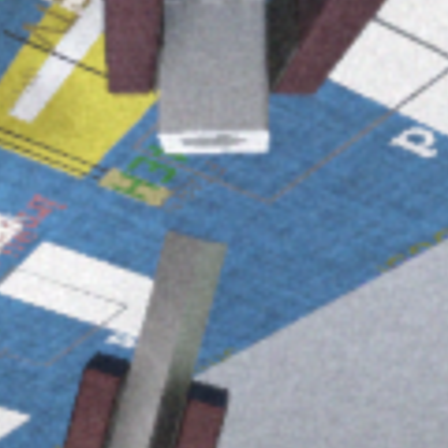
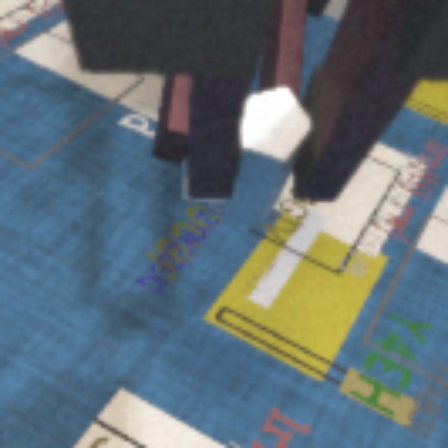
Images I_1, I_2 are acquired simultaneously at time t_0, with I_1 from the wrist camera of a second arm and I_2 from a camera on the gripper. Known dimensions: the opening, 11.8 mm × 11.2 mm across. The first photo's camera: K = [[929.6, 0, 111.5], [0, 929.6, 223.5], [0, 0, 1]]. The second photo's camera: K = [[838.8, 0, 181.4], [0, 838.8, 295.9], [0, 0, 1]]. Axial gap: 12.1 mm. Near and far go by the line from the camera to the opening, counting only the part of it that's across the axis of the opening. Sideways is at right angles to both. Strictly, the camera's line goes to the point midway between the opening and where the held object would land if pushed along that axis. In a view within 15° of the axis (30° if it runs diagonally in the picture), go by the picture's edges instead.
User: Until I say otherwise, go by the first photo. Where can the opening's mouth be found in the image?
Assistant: (214, 143)
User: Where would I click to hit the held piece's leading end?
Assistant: (195, 235)
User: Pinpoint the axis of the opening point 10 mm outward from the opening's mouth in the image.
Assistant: (215, 207)
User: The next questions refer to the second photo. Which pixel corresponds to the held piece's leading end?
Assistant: (247, 203)
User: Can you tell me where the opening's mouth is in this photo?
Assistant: (244, 131)
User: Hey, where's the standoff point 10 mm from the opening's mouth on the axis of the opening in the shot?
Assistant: (260, 109)
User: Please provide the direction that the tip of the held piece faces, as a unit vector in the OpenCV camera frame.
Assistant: [-0.01, 0.15, 0.99]
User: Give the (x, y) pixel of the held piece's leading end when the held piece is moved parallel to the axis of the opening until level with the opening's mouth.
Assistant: (228, 225)
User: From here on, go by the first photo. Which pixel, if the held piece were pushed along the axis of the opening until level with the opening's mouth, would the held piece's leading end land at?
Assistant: (194, 169)
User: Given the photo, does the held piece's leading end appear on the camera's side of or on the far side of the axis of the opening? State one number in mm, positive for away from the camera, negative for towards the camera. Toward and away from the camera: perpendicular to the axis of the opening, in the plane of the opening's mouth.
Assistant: +24
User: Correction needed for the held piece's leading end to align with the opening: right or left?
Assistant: Right
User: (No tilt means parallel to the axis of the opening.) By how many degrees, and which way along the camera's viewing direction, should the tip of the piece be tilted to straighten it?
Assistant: 11° away from the camera
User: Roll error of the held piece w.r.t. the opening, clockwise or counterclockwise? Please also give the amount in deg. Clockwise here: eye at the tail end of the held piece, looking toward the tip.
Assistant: 0 degrees
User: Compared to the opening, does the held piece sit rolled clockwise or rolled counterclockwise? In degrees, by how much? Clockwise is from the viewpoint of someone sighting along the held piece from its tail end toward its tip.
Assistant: 0 degrees
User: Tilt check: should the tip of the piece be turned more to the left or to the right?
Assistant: left
